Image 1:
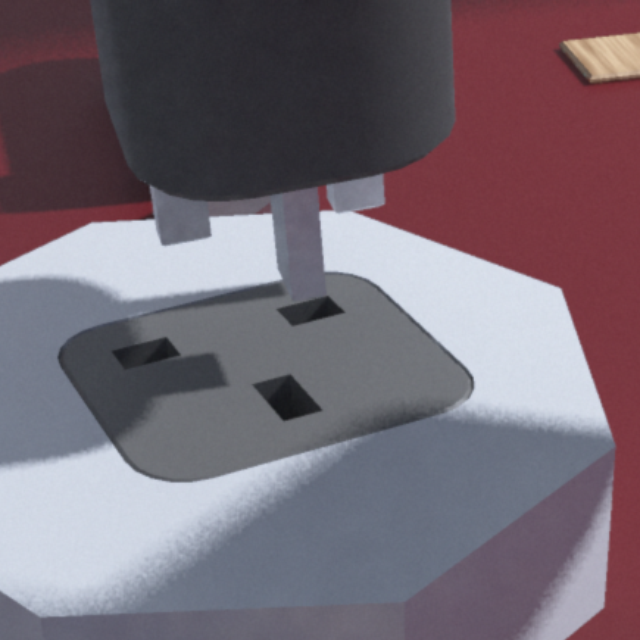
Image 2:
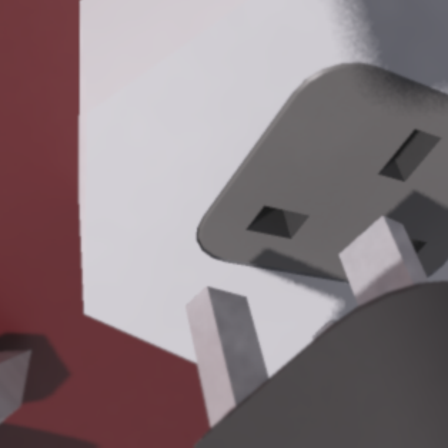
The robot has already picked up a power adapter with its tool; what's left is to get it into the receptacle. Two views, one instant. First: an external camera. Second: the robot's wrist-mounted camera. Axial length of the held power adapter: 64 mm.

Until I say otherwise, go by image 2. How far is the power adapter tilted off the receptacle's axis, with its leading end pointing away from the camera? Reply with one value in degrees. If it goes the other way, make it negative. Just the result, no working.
-2
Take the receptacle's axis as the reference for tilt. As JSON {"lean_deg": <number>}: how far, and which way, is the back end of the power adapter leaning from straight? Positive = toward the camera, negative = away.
{"lean_deg": -2}
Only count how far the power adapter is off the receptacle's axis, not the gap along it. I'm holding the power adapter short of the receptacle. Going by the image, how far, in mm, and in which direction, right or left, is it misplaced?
9.9 mm, left
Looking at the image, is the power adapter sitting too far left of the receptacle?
Yes
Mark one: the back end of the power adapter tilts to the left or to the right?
right
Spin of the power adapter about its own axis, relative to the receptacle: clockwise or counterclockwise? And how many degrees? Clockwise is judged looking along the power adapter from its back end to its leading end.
Clockwise, 12°
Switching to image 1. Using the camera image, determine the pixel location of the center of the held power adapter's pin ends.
[287, 255]
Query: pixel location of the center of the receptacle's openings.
[260, 367]
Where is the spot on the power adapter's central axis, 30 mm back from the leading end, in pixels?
[264, 20]
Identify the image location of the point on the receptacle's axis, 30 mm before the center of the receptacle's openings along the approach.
[249, 134]
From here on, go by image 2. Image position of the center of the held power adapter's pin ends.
[329, 271]
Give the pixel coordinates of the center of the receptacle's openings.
[379, 192]
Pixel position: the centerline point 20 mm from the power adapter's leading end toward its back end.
[379, 408]
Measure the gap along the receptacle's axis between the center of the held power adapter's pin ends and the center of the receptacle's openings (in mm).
9.9 mm
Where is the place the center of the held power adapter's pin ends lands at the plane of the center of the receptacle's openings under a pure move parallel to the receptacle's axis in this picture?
[312, 215]
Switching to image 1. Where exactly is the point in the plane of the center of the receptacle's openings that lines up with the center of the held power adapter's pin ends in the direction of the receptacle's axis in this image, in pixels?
[290, 327]
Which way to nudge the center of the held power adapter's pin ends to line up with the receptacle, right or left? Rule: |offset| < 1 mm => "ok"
Left
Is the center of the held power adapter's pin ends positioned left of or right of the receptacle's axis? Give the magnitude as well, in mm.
Right, 3.8 mm
